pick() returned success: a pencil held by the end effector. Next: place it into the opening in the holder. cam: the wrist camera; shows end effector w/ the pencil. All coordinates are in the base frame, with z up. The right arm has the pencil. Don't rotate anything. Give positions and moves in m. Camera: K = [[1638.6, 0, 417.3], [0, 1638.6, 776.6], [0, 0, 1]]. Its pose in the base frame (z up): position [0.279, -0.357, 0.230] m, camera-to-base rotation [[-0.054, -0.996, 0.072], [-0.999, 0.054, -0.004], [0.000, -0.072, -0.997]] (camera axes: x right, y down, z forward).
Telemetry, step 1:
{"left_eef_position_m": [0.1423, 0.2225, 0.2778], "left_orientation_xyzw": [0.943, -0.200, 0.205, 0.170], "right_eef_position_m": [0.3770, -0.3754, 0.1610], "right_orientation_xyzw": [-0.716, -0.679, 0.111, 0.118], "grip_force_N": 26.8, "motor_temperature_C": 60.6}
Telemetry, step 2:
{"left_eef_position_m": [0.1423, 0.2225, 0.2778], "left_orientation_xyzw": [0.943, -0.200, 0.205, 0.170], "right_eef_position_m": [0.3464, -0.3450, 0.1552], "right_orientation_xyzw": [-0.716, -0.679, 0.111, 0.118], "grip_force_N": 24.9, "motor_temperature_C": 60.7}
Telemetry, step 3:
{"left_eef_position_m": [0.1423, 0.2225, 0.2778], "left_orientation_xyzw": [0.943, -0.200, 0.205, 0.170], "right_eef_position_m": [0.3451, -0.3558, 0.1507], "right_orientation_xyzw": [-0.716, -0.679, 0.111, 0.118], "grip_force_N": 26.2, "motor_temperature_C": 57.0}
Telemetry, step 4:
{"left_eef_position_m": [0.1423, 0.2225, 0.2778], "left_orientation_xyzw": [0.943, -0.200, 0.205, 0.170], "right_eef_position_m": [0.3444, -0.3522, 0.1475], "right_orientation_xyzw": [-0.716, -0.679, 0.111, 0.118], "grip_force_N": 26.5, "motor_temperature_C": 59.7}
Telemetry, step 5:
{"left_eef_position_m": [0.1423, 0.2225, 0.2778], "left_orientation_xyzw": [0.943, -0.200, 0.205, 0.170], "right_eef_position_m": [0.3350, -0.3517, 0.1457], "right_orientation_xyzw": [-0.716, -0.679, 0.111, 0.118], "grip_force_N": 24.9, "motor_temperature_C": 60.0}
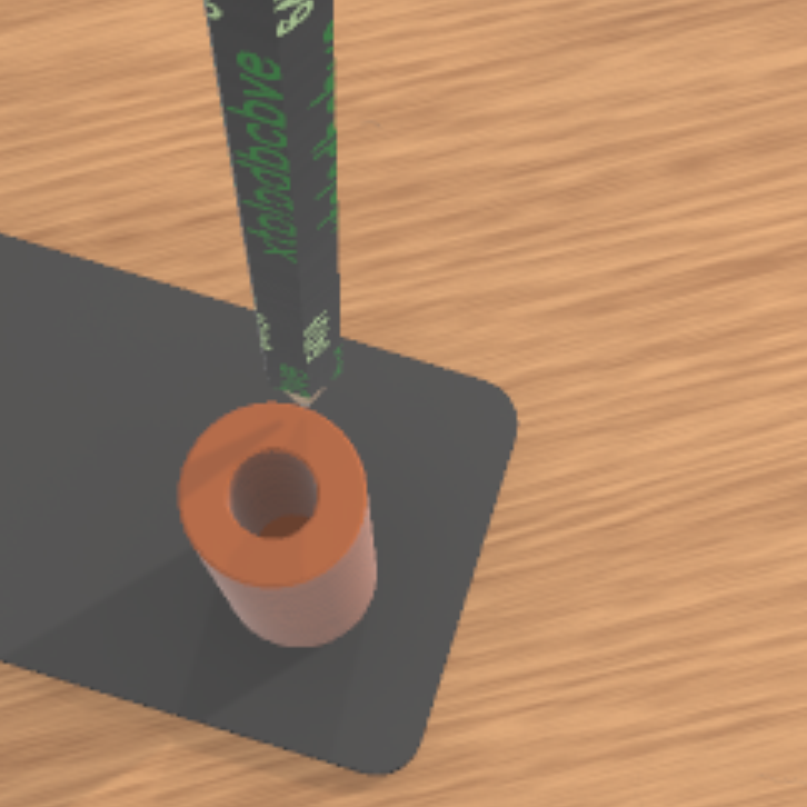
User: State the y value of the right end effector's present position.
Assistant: -0.3517 m
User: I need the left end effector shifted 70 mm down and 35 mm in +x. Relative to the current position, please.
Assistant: [0.0350, 0.0000, -0.0700]
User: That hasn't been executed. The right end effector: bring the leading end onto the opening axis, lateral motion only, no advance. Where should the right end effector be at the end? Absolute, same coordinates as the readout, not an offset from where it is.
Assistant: [0.3253, -0.3473, 0.1457]
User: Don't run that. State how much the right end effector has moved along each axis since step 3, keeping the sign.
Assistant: [-0.0101, 0.0041, -0.0050]
